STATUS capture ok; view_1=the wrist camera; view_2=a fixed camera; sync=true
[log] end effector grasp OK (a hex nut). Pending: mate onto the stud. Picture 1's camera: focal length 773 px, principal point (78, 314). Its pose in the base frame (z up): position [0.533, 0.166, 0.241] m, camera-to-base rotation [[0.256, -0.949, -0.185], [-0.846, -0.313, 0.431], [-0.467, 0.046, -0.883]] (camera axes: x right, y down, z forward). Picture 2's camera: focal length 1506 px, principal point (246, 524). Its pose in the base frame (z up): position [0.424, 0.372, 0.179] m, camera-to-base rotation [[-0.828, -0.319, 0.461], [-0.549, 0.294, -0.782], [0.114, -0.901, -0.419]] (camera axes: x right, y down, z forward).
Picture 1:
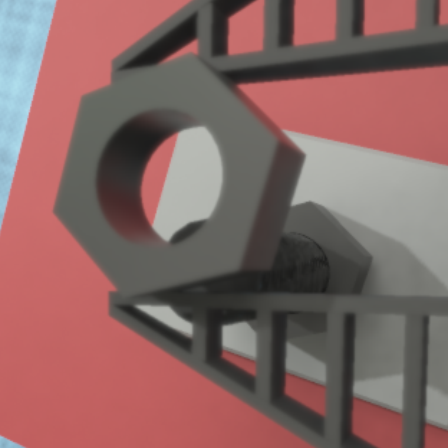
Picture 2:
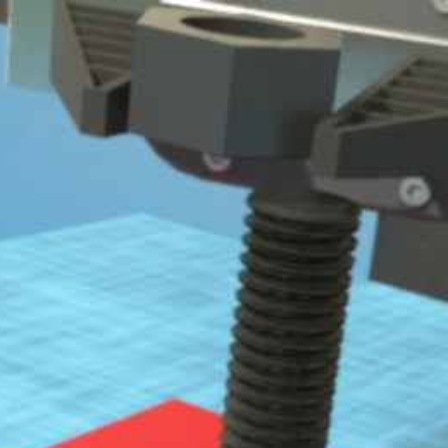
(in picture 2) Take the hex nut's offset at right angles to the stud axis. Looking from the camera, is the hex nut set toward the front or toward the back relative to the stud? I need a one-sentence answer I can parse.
It is set toward the back.
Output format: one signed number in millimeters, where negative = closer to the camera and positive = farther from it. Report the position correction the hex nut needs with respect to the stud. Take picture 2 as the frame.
-3
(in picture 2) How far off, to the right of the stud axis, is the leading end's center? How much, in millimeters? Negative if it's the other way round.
-11
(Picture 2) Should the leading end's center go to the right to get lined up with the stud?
yes
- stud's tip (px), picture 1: (207, 273)
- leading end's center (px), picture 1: (197, 188)
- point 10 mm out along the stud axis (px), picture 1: (182, 273)
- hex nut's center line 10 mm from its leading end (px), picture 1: (168, 181)
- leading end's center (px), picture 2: (231, 134)
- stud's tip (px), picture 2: (305, 199)
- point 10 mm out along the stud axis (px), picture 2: (315, 123)
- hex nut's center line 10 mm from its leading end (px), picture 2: (239, 56)
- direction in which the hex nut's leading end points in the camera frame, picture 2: [-0.11, 0.89, 0.44]
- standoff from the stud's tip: 7 mm
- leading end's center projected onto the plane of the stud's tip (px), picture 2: (225, 184)
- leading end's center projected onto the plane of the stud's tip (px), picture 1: (212, 193)
